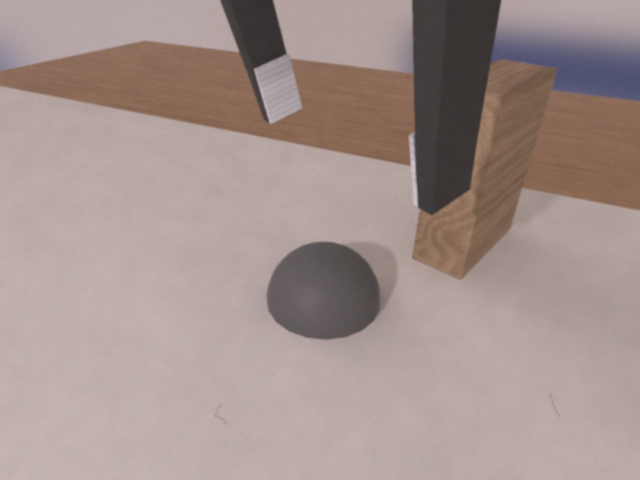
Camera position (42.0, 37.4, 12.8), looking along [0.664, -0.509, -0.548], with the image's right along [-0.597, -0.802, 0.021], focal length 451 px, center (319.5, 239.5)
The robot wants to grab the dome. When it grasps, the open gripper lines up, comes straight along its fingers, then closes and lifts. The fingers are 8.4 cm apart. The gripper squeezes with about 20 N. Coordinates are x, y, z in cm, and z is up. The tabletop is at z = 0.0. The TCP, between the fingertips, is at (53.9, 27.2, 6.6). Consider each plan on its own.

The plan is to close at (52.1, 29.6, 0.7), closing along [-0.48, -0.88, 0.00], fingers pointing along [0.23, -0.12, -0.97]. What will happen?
It slips out as the fingers close.

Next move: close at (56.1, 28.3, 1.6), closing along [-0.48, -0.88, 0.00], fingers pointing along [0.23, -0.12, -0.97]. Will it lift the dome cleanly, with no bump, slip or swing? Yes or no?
No

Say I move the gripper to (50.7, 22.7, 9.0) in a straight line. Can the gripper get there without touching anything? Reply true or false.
true

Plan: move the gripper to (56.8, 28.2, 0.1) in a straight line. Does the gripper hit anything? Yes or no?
Yes

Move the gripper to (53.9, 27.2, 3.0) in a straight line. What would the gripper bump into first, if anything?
Nothing
